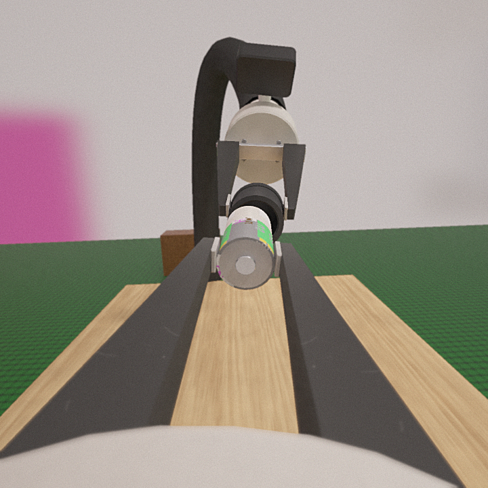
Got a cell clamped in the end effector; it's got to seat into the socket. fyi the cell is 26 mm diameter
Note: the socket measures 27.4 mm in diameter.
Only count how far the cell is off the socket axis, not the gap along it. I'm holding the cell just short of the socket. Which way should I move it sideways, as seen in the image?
Right.

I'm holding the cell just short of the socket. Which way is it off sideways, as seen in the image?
Left.

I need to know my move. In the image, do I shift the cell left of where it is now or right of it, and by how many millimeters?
Right of it, 4 mm
